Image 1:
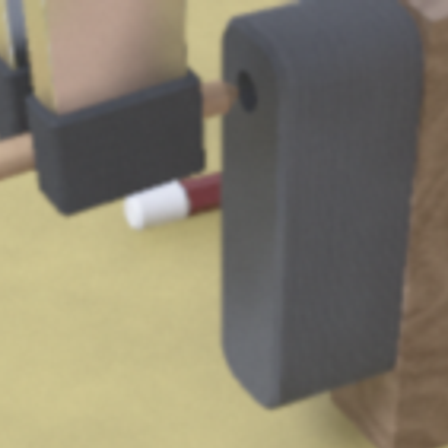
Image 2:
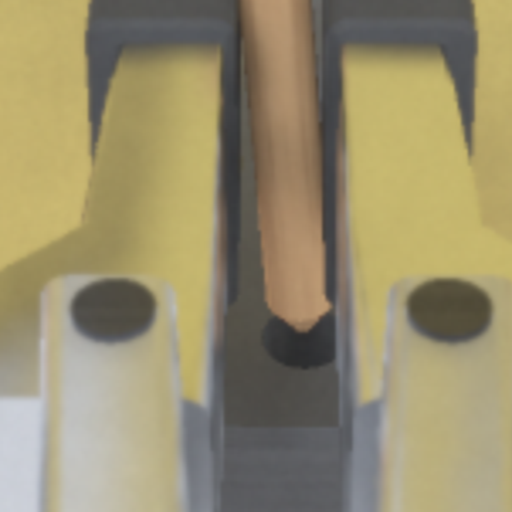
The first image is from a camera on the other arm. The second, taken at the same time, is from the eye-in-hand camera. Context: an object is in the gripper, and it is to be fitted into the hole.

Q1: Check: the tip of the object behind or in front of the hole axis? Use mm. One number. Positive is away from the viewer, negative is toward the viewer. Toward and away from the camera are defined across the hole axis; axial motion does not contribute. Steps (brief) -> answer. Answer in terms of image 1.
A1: Image 1: tip at (237, 91), hole at (246, 92)
Image 2: tip at (302, 326), hole at (304, 337)
Let g be the gap along the axis, d the offset away from image 1's camera, and s the offset downward in image 1
s ≈ -0.4 mm
In image 1 it looks 1.4 mm out along the axis: 0.9 g + 0.43 d = 1.4
In image 2 it looks -0.1 mm across the axis (right is positive): 0.84 d - 0.54 s = -0.1
Solving: g = 1.7 mm, d = -0.4 mm
Answer: -0.4
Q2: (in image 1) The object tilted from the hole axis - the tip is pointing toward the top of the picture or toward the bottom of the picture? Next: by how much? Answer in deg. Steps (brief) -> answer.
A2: Tip at (237, 91)
30 mm back along its center line: (62, 143)
If it were straight, that would be at (56, 136)
The difference has a component of 7.6 px toward the bottom of the picture
At about 7.34 px/mm, that's 7.6 / 7.34 = 1.0 mm
Its back end leans asin(1.0 / 30) = 2° that way, so its tip points toward the top of the picture
Answer: up, 2°
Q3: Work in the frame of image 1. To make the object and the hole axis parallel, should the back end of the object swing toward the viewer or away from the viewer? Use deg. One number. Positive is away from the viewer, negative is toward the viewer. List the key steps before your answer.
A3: Tip at (237, 91)
30 mm back along its center line: (62, 143)
If it were straight, that would be at (56, 136)
The difference has a component of 4.1 px toward the viewer
At about 2.34 px/mm, that's 4.1 / 2.34 = 1.8 mm
Its back end leans asin(1.8 / 30) = 3° that way, so its tip points away from the viewer
Answer: 3
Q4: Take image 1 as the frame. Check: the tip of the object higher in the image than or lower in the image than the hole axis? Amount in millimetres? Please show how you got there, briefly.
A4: Tip at (237, 91), hole at (246, 92)
Gap along the axis ≈ 1.7 mm
Pushed straight in, it lands at (247, 89)
Its miss has a component of 2.8 px toward the top of the picture
Scale that way ≈ 7.02 px/mm
Offset = 2.8 / 7.02 = 0.4 mm
Answer: higher, 0.4 mm
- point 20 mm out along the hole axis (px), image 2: (306, 133)
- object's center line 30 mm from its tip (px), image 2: (275, 7)
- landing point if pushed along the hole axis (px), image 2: (302, 342)
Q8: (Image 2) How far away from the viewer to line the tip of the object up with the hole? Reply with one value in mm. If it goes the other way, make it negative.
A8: 0.5
